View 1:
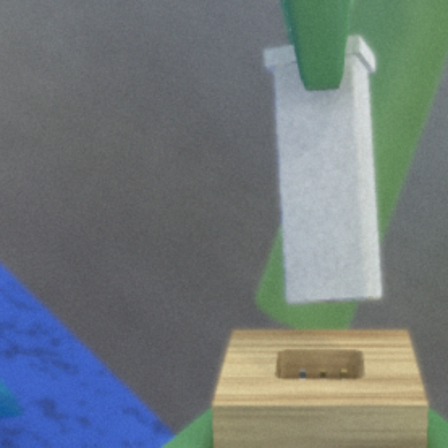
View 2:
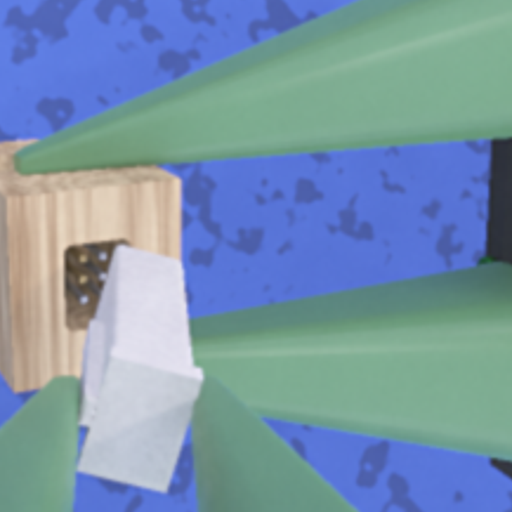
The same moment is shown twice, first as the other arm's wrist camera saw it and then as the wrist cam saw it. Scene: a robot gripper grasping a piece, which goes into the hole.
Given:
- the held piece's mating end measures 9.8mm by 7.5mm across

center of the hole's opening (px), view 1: (320, 363)
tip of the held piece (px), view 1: (335, 301)
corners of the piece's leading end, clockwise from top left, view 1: (284, 304), (369, 299), (383, 299), (304, 304)
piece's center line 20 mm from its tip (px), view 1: (325, 130)
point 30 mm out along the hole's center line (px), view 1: (320, 111)
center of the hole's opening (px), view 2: (97, 285)
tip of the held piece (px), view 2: (137, 291)
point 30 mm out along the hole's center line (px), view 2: (207, 383)
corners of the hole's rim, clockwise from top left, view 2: (62, 246), (130, 237), (131, 322), (65, 332)
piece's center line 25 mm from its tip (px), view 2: (138, 401)
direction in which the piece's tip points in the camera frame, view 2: [0.00, -0.28, 0.96]
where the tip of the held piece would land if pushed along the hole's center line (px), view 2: (110, 269)
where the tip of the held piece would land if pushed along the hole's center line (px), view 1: (334, 369)

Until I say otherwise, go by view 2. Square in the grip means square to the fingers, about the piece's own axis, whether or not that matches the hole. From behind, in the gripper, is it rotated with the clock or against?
with

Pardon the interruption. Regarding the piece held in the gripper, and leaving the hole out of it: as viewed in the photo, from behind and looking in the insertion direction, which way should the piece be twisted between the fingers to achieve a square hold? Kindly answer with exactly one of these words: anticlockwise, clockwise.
anticlockwise

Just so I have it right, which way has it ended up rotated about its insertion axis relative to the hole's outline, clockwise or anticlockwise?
Clockwise

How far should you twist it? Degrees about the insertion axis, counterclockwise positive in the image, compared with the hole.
+15.7

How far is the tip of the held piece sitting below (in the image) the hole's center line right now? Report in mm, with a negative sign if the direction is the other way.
-1.7

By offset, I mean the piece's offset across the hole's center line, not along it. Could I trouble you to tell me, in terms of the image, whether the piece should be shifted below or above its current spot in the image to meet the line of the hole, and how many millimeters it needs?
Below, 1.7 mm

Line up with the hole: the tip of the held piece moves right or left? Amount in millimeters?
left, 1.6 mm

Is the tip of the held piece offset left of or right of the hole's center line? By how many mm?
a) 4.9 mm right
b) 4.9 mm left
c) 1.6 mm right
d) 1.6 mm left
c

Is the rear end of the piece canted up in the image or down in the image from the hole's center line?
down

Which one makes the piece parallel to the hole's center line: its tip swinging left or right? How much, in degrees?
left, 21.4°

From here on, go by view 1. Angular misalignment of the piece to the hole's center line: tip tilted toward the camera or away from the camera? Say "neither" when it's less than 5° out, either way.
toward

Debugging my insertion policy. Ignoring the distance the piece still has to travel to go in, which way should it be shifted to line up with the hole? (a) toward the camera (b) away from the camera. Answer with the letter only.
b
